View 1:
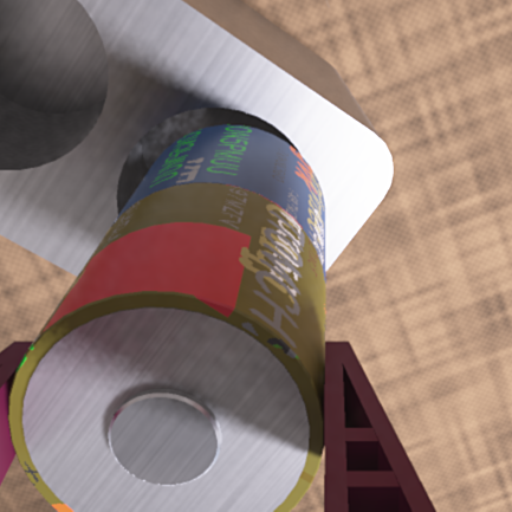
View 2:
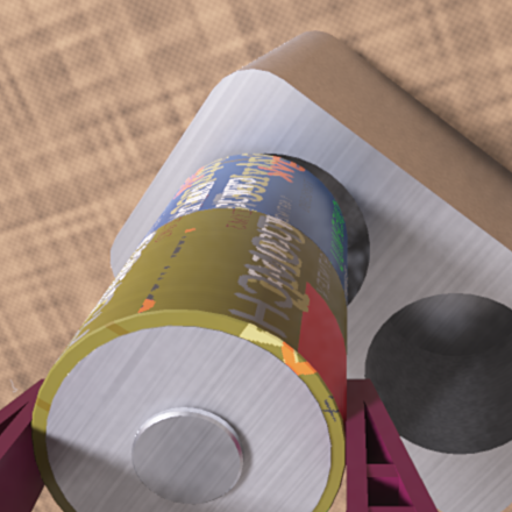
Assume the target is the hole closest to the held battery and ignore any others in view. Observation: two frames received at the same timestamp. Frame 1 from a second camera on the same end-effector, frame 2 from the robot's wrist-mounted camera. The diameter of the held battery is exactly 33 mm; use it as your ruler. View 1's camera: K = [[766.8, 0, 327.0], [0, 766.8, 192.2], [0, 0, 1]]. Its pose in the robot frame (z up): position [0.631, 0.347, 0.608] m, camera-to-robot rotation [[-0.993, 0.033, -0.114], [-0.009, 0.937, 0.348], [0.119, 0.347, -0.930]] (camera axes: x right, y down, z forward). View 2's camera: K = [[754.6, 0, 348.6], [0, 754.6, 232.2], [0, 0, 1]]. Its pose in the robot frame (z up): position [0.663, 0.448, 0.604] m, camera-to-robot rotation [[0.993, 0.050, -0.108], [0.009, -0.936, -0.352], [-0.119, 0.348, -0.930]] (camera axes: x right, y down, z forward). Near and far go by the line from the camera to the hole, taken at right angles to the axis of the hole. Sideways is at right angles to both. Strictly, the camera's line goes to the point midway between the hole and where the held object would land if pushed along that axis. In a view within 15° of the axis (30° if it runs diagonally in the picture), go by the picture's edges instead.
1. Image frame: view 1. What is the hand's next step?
Swing the held battery's tail end 7° right, pivoting on its tip. Move the held battery 3 mm left and 1 mm toward the camera. Then guide it straight in.

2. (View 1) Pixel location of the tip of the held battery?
(233, 213)

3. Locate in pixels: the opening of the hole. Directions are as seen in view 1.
(216, 202)

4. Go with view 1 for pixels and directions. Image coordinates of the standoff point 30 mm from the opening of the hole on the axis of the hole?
(213, 277)

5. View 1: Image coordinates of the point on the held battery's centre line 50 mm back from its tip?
(185, 373)

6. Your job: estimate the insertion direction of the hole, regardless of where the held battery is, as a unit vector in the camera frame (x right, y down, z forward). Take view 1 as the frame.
[-0.12, -0.35, 0.93]

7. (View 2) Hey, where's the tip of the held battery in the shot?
(256, 242)

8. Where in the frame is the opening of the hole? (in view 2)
(274, 246)

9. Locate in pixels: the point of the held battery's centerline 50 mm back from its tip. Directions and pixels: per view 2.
(207, 394)

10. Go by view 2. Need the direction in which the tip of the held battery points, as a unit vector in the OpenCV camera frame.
[0.00, -0.35, 0.94]

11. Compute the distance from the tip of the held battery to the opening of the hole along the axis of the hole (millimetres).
2 mm

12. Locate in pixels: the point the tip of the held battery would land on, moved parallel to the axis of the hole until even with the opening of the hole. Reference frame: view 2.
(258, 238)

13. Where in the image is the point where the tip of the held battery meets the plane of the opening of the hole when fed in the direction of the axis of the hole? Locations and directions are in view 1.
(233, 209)

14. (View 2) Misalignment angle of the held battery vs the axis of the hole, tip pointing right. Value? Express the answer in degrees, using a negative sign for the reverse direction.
-6

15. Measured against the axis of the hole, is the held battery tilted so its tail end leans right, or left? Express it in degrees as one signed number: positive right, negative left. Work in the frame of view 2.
6
